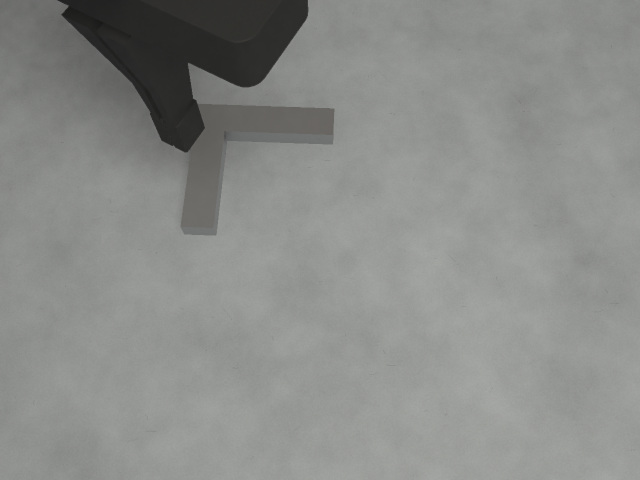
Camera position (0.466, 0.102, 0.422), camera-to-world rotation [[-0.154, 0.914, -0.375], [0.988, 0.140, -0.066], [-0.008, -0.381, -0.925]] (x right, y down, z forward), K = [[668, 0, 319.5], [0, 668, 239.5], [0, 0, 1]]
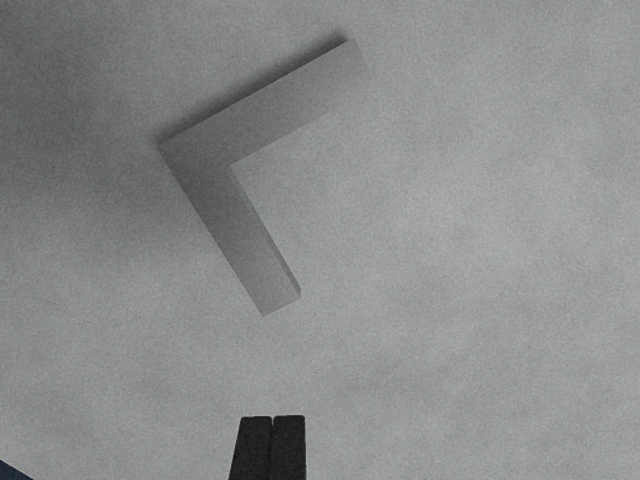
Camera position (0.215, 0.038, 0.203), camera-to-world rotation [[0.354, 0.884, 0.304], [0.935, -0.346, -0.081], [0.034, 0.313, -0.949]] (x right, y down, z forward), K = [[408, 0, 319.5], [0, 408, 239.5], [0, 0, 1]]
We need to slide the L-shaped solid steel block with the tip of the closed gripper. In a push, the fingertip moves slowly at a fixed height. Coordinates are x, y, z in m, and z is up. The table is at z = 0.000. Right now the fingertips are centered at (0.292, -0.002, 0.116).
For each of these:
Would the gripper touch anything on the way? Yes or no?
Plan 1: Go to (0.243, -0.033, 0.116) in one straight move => No
